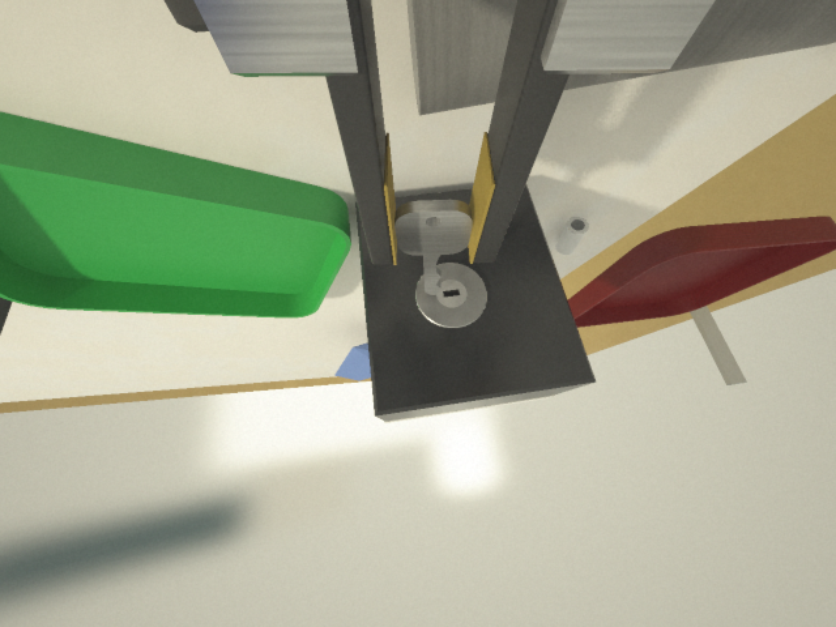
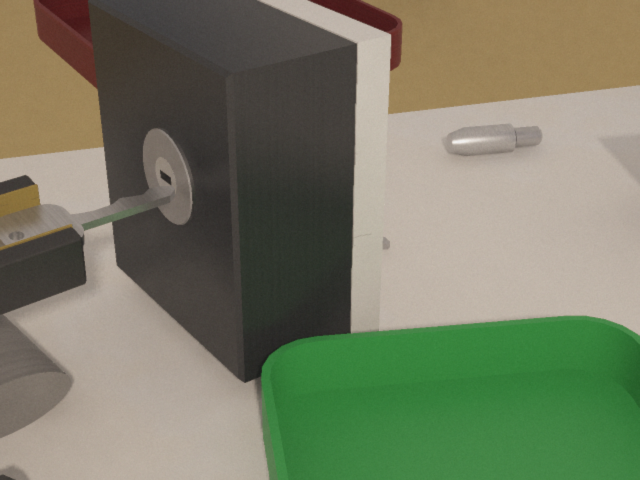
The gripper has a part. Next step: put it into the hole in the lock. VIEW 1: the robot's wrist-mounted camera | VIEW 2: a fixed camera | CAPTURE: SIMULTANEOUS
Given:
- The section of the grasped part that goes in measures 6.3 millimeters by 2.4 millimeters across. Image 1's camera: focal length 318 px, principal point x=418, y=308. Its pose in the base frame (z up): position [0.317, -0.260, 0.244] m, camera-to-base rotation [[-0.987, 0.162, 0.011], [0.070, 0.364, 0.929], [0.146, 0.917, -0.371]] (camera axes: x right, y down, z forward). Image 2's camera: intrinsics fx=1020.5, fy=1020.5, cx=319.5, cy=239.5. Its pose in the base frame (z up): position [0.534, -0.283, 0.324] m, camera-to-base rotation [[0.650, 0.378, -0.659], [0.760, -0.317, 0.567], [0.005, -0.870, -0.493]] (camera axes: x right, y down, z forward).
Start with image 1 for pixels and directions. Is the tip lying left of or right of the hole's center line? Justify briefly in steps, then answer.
Tip at x=433, y=292, hole at x=451, y=293
Gap along the axis ≈ 1.7 mm
Pushed straight in, it lands at x=432, y=294
Its miss has a component of 18.2 px left
Scale that way ≈ 2.51 px/mm
Offset = 18.2 / 2.51 = 7.3 mm
Answer: left
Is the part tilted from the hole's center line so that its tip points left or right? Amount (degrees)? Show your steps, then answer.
Tip at x=433, y=292
50 mm back along its center line: x=433, y=208
If it were straight, that would be at x=442, y=206
The difference has a component of 8.9 px left
At about 4.03 px/mm, that's 8.9 / 4.03 = 2.2 mm
Its rear end leans asin(2.2 / 50) = 3° that way, so its tip points right
Answer: right, 3°
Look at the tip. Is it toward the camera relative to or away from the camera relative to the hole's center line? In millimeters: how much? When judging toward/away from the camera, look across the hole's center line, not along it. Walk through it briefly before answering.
Image 1: tip at x=433, y=292, hole at x=451, y=293
Image 2: tip at x=173, y=190, hole at x=165, y=177
Let g be the gap along the axis, d the offset away from image 1's camera, and s the offset to the right in image 1
s ≈ -7.2 mm
In image 1 it looks -1.3 mm out along the axis: 0.43 g + 0.9 d + 0.06 s = -1.3
In image 2 it looks -0.9 mm out along the axis: 0.91 g + 0.3 d + 0.27 s = -0.9
Solving: g = 1.7 mm, d = -1.8 mm
Answer: toward, 1.8 mm
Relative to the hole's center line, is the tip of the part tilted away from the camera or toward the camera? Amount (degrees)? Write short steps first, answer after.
Tip at x=433, y=292
50 mm back along its center line: x=433, y=208
If it were straight, that would be at x=442, y=206
The difference has a component of 2.9 px toward the camera
At about 3.26 px/mm, that's 2.9 / 3.26 = 0.9 mm
Its rear end leans asin(0.9 / 50) = 1° that way, so its tip points away from the camera
Answer: away, 1°
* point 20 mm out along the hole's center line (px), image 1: x=457, y=268
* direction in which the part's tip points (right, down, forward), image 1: [0.04, 0.37, 0.93]
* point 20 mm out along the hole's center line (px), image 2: x=102, y=195
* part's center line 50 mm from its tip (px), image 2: x=6, y=244
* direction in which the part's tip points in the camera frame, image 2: [0.78, -0.30, 0.55]
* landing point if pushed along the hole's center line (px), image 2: x=178, y=189
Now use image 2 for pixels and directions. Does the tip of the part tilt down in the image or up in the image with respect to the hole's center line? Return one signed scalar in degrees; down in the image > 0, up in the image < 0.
-1
